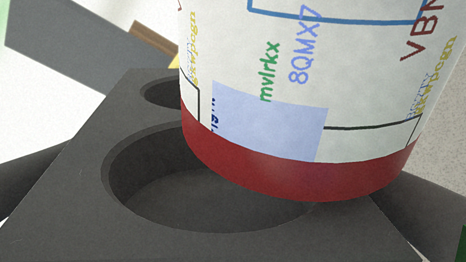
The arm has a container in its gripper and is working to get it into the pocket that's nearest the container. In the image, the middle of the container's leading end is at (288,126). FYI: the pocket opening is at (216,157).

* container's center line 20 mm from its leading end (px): (300,64)
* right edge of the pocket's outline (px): (324,166)
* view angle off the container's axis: 56.5°
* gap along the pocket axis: 11.4 mm
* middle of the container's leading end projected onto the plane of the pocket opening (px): (283,159)
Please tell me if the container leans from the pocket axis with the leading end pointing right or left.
left
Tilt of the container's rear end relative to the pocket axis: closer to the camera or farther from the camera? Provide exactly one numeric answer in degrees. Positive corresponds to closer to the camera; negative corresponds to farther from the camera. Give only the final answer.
12.2
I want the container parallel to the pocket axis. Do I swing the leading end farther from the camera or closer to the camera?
closer
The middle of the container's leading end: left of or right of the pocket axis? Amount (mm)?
21.2 mm right
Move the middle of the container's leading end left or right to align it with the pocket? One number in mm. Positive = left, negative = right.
21.2
